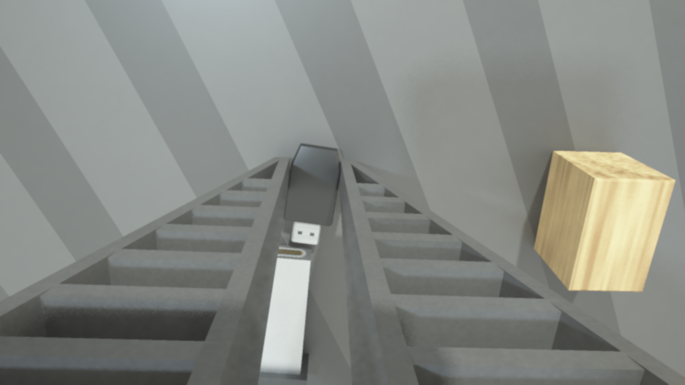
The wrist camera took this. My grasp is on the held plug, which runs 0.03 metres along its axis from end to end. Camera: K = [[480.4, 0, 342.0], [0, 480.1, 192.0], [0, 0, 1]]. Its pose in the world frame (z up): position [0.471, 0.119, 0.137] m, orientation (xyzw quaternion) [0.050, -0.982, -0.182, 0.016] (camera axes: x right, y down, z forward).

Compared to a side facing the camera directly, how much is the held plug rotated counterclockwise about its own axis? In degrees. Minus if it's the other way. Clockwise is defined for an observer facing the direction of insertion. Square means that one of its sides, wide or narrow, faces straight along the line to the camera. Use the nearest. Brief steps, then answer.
Across its tip, its midline runs from (291, 240) to (317, 243)
Square to the camera, that would run from (291, 240) to (317, 244)
So it's rolled about 2° counterclockwise
Final answer: +2

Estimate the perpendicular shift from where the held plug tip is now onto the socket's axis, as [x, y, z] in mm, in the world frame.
[4.7, 0.0, 0.5]

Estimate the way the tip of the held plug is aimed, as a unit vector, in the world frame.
[0.06, 1.00, 0.07]

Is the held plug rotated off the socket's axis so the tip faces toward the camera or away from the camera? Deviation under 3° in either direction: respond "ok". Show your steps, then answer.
If it were straight, the held plug would be seen about 63° from end-on
It's seen about 67° from end-on
Its tail end leans 67 - 63 = 4° away from the camera, so its tip points toward the camera
Final answer: Toward

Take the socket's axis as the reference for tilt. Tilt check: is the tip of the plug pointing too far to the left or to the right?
left

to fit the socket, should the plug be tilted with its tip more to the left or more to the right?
right

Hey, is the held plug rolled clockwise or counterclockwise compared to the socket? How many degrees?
2° counterclockwise
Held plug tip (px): (304, 242)
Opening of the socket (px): (288, 252)
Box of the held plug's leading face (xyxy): [291, 239, 317, 245]
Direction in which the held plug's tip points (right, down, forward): [-0.16, 0.94, 0.29]
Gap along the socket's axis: 3.6 mm
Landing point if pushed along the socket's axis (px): (303, 252)
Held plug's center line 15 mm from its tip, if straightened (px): (308, 196)
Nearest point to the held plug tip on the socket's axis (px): (288, 241)
